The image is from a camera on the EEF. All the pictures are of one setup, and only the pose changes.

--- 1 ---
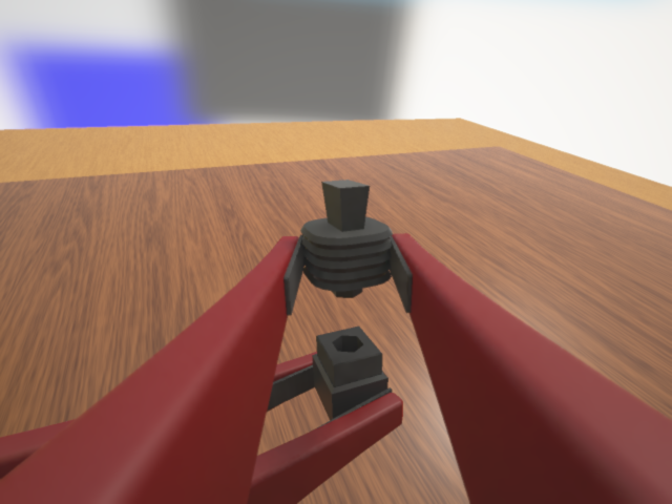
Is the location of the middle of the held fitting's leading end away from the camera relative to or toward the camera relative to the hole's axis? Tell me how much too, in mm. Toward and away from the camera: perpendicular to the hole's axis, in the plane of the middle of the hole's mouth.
Away, 0.2 mm
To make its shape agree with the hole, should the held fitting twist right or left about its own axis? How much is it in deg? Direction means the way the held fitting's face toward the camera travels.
0°

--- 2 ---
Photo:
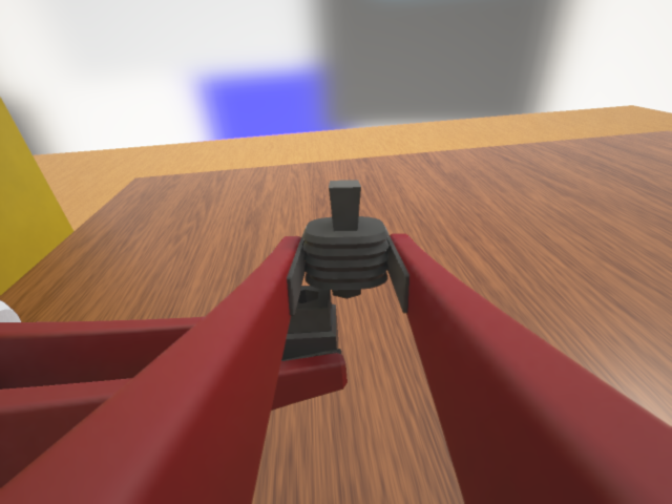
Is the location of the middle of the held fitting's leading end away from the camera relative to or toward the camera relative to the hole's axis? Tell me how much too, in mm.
Toward, 2.0 mm
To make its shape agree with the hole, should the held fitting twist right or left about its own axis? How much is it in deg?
0°

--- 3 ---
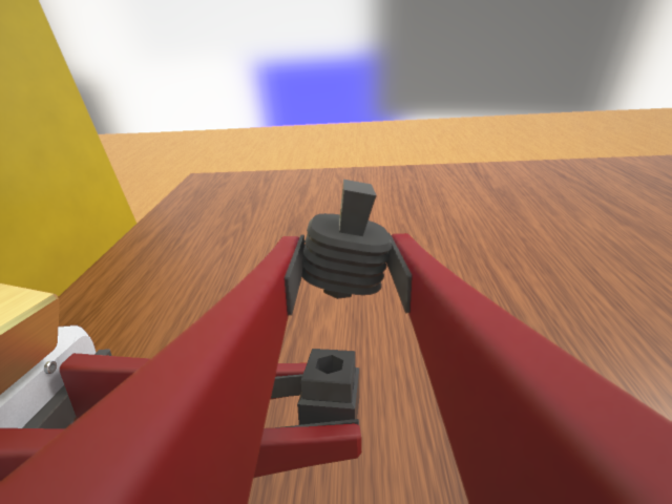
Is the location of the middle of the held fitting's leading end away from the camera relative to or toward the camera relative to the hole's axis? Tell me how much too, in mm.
Toward, 2.7 mm
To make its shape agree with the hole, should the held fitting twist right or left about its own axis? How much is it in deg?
Left, 7°

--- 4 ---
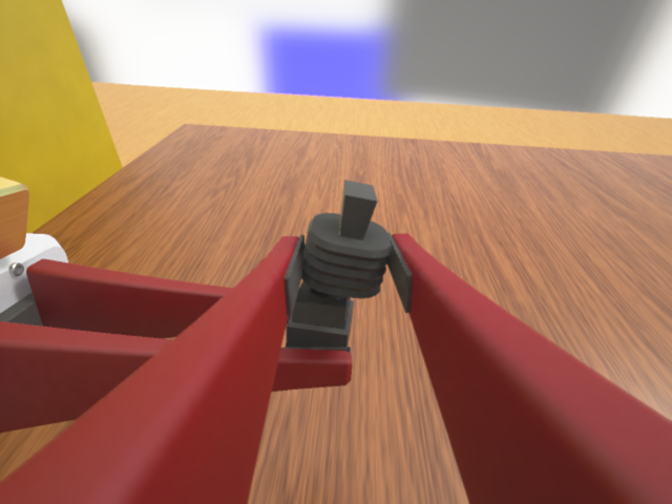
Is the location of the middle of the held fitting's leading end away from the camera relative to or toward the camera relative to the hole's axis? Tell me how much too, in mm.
Toward, 2.6 mm
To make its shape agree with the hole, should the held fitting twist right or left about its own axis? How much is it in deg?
Left, 7°

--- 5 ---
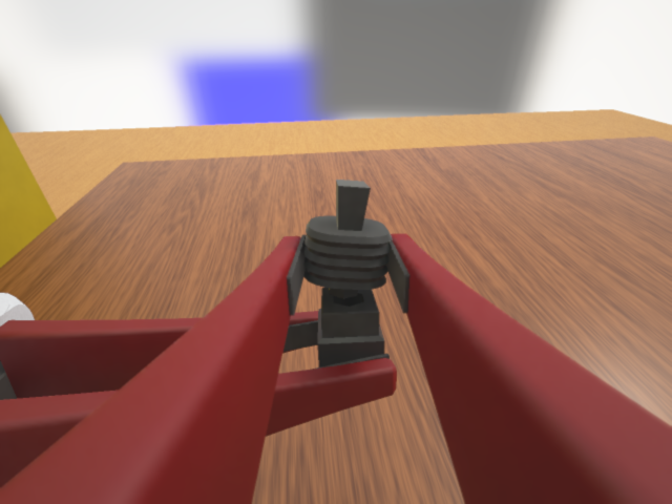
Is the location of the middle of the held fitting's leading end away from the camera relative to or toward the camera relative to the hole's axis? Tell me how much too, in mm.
Away, 2.4 mm
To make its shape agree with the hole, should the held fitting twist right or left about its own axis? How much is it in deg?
0°

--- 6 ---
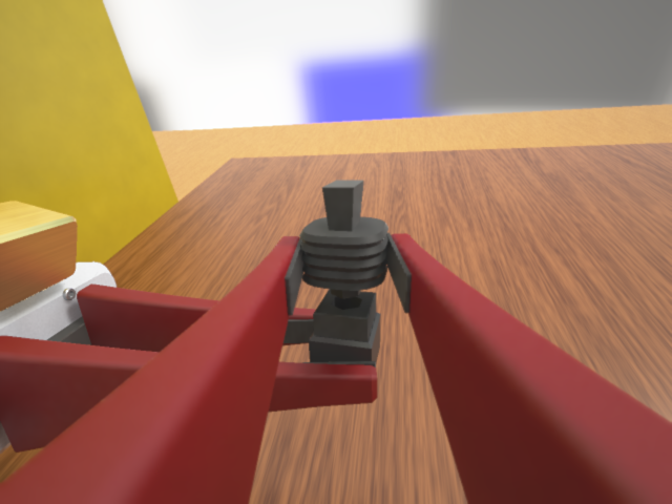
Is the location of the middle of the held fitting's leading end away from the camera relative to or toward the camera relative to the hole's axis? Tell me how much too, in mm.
Away, 0.1 mm
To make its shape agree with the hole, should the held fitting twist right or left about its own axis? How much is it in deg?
0°

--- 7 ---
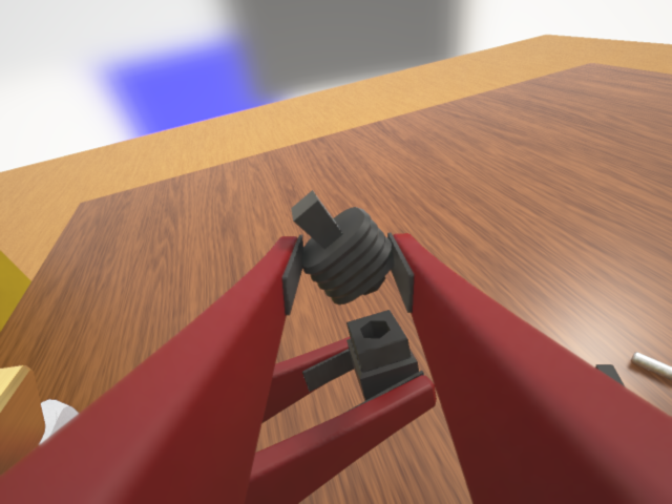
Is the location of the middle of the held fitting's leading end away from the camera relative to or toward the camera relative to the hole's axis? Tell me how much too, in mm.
Away, 0.2 mm
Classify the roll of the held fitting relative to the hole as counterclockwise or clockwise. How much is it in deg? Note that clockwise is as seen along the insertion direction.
0°

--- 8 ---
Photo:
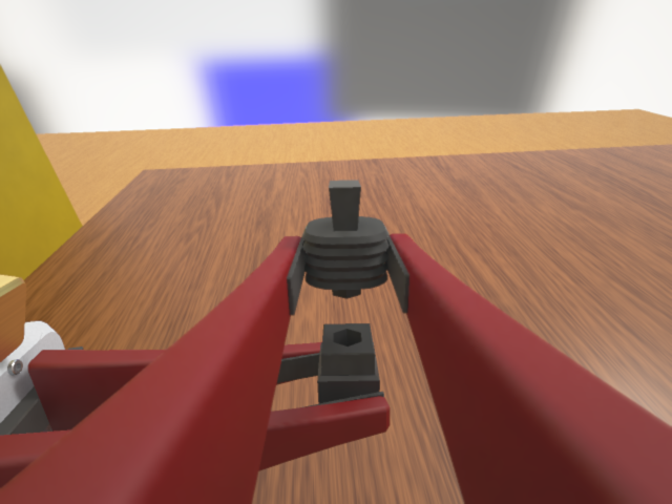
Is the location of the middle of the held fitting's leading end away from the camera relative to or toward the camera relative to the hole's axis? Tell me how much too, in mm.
0.0 mm
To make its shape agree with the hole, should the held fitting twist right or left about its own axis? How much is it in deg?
0°
